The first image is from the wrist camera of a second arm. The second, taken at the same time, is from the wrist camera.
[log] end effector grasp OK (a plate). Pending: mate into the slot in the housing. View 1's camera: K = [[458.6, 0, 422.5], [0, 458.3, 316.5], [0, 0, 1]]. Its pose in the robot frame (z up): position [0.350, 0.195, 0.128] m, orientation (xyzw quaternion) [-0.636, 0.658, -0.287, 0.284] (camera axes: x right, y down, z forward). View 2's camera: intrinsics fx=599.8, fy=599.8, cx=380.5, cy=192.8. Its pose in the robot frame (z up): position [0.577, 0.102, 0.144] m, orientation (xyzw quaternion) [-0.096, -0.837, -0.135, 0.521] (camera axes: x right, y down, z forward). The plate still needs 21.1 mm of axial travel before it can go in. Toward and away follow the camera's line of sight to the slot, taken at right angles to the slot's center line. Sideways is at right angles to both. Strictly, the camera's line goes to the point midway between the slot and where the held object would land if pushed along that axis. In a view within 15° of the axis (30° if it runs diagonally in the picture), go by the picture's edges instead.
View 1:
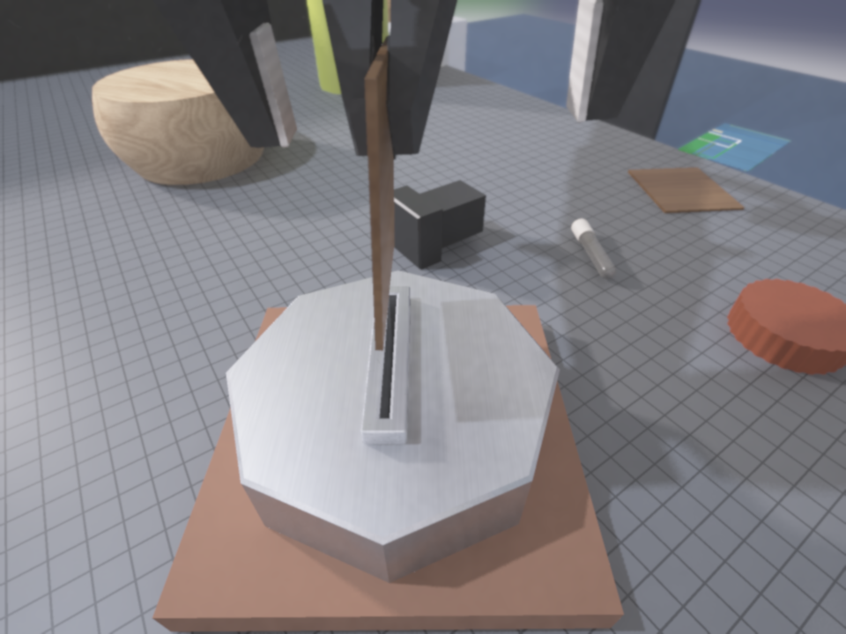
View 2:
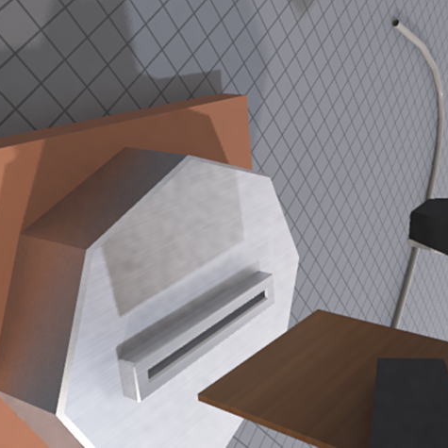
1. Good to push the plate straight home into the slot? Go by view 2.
Not yet. Tilt the plate's tail end 5.1 deg away from the camera, pivoting on its leading end. Move the plate 1.5 mm up in the image and 2.3 mm away from the camera. Then slide it straight in.
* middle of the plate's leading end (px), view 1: (386, 290)
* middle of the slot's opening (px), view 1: (389, 347)
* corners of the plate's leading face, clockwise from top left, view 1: (388, 246), (394, 246), (383, 350), (375, 350)
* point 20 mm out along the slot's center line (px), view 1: (385, 299)
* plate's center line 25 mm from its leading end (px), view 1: (384, 211)
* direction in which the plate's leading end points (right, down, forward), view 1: [-0.04, 0.79, 0.61]
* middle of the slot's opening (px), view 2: (215, 329)
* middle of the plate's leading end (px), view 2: (264, 349)
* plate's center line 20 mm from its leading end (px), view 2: (319, 365)
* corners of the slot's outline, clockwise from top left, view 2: (149, 370), (266, 290), (266, 297), (150, 379)
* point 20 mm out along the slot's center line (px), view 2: (267, 344)
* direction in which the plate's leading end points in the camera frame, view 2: [-0.86, -0.11, 0.50]
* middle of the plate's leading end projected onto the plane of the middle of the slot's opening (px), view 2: (209, 333)
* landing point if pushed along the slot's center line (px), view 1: (390, 341)
